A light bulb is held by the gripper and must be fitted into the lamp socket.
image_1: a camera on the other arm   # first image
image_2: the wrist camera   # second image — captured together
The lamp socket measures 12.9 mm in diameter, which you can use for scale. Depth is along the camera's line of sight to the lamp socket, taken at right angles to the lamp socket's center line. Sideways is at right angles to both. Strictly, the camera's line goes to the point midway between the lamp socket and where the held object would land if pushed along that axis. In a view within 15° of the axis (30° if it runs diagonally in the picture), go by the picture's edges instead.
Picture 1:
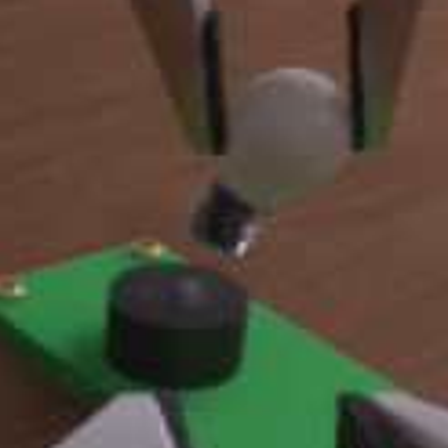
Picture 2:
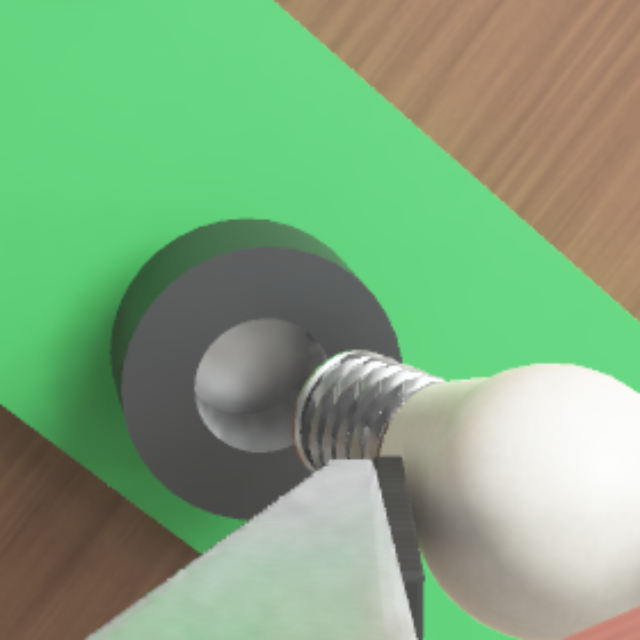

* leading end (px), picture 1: (212, 236)
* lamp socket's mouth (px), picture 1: (178, 294)
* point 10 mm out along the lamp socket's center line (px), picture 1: (183, 245)
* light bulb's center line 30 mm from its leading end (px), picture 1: (306, 109)
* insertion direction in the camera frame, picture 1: [-0.04, 0.88, 0.47]
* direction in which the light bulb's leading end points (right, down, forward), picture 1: [-0.47, 0.70, 0.53]
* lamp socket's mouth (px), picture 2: (264, 386)
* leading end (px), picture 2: (343, 413)
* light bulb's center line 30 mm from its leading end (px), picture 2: (595, 521)
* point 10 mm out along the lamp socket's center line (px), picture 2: (281, 418)
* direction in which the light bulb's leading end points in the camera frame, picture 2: [-0.60, -0.24, 0.76]
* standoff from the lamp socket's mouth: 12.3 mm
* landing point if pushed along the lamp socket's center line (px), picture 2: (317, 374)
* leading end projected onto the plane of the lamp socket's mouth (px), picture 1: (206, 295)

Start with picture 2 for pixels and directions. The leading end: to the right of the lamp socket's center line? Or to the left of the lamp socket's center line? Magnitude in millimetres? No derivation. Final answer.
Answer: right, 4.8 mm

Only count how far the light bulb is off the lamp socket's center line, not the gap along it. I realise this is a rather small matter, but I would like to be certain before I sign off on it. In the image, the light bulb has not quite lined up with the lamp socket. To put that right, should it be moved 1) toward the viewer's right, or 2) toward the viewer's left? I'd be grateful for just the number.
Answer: 2

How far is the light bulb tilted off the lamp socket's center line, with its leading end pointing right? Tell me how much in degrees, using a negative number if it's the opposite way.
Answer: -23

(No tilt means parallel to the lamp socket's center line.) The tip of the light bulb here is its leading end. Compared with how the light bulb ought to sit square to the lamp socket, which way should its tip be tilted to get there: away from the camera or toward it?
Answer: Away from the camera

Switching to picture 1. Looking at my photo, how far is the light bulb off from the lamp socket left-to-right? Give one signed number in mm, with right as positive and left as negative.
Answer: +5.1 mm

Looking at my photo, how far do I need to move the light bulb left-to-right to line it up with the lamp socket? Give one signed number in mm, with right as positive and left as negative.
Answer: -5.1 mm
